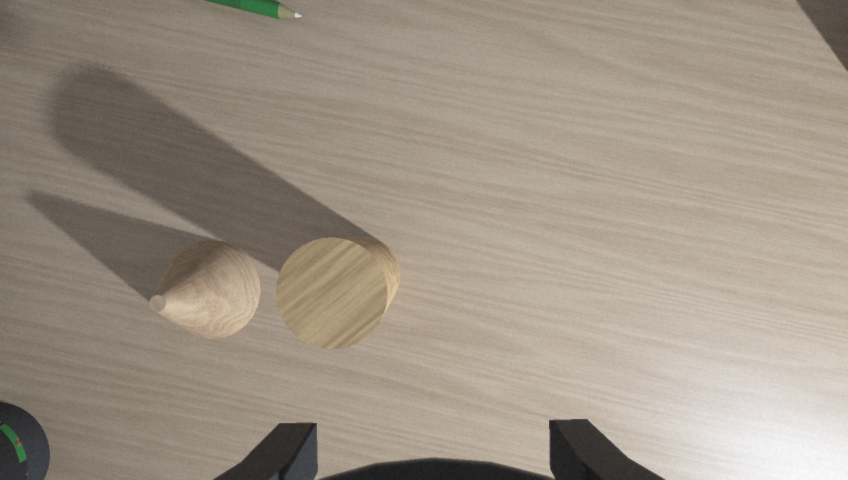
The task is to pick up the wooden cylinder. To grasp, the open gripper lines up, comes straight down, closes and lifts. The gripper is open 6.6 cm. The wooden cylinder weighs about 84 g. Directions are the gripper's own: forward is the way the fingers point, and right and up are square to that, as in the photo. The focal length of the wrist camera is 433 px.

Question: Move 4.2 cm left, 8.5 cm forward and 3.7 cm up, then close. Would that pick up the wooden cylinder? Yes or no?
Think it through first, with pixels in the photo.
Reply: Open fingertips: (275, 284) and (411, 282)
Their height above the table: 5.4 cm
Way in: clear.
The fingers overlap it by 2.7 cm from their tips.
Width at the pads: 4.6 cm
Once gripped, the pads press on it head-on.
Weight: about 84 g
Center of mass: (349, 282), 0.1 cm horizontally from the middle of where it's gripped
The pads can hold that.
Answer: Yes

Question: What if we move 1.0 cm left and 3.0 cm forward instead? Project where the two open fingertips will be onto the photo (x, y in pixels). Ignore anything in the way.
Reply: (310, 406) and (496, 403)

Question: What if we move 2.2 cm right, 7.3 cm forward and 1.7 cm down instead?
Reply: (408, 405) and (554, 403)

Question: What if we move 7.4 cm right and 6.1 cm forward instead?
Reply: (529, 373) and (685, 371)
